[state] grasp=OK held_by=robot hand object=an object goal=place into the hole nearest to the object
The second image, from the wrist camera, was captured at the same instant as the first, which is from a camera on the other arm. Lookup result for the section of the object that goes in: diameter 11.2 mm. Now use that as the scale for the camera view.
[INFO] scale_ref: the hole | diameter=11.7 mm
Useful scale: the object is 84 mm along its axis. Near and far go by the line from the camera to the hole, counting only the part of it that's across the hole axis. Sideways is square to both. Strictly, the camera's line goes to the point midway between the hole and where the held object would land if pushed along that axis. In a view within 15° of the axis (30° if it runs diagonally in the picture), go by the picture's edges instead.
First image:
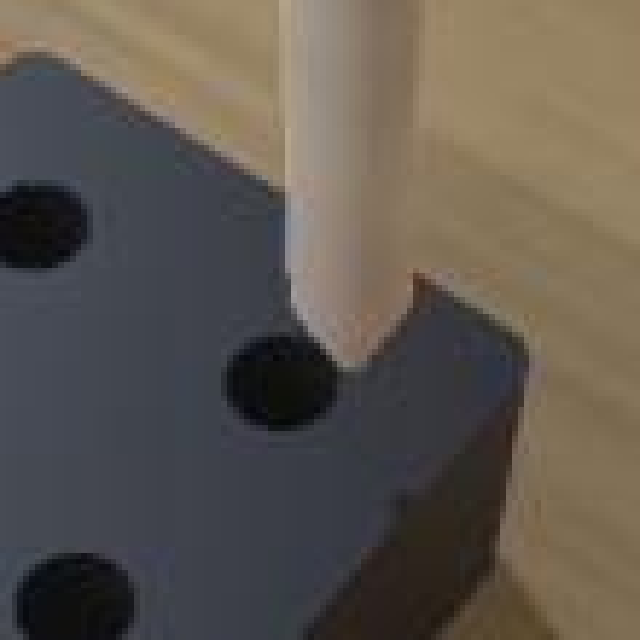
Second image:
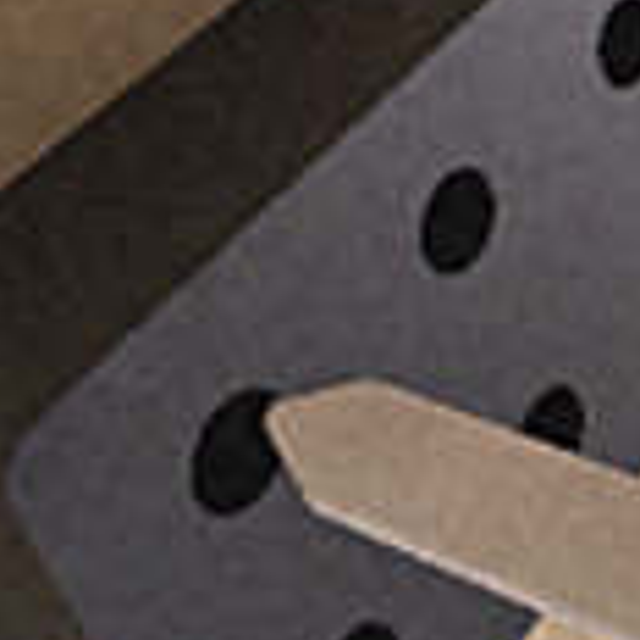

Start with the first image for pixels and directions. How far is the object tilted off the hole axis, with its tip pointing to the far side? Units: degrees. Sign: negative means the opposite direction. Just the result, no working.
-1
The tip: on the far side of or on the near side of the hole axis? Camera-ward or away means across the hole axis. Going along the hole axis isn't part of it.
near side
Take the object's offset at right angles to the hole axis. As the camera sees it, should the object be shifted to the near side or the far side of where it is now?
the far side
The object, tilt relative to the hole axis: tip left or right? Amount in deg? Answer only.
2 degrees right
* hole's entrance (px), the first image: [281, 382]
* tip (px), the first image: [351, 358]
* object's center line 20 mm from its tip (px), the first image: [351, 219]
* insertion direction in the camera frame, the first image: [0.01, 0.47, 0.88]
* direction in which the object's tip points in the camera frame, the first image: [0.04, 0.50, 0.87]
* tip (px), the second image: [278, 417]
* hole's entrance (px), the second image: [240, 451]
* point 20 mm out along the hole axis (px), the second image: [378, 504]
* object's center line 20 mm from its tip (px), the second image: [429, 478]
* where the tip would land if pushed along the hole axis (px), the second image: [207, 391]
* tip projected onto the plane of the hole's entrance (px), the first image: [347, 421]
